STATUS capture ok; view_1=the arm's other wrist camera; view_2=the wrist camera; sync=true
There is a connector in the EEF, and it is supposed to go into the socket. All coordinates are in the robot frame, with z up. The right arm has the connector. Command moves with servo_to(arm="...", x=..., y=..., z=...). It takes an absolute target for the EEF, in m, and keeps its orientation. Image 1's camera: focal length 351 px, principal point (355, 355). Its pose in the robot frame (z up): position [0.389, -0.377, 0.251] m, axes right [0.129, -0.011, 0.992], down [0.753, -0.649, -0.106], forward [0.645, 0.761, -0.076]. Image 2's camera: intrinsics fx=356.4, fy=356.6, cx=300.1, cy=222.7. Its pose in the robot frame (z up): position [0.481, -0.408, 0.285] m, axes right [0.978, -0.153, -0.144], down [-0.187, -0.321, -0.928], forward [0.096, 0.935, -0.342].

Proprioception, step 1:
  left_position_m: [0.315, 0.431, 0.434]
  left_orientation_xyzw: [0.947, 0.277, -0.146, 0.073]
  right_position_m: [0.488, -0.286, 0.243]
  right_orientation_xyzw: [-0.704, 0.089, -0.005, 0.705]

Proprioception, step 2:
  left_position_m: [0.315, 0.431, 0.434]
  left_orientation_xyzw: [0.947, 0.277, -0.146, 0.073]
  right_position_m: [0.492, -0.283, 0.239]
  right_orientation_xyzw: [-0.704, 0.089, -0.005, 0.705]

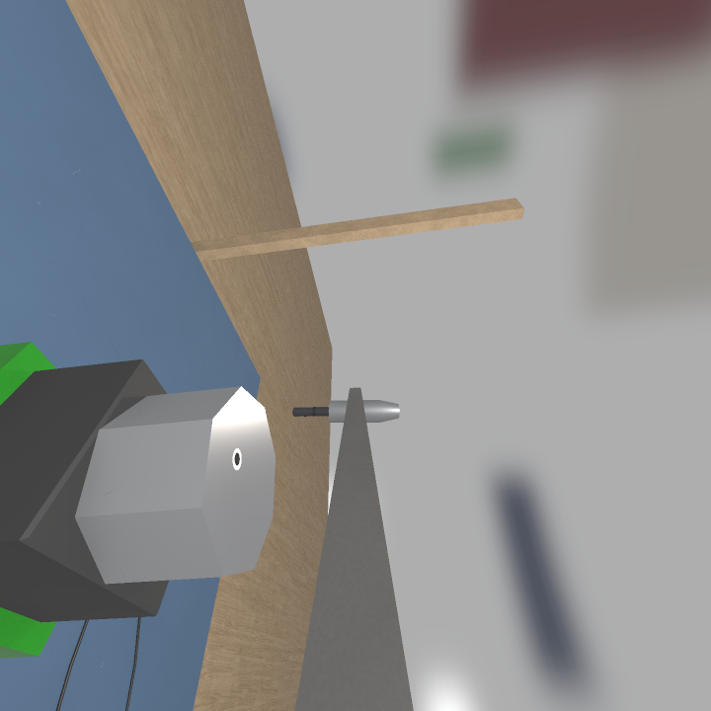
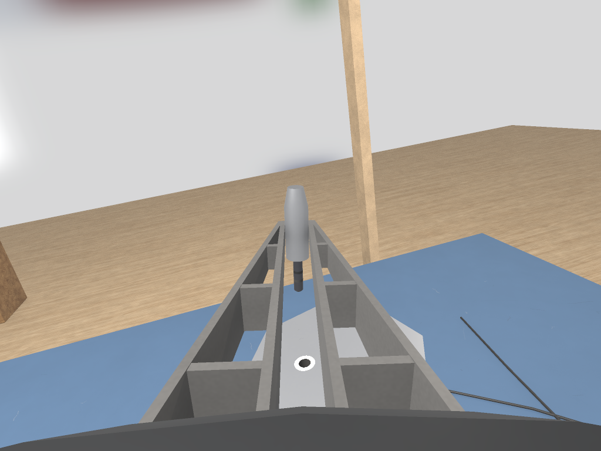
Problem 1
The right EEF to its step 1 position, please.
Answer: servo_to(arm="right", x=0.488, y=-0.286, z=0.243)
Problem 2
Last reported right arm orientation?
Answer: [-0.704, 0.089, -0.005, 0.705]
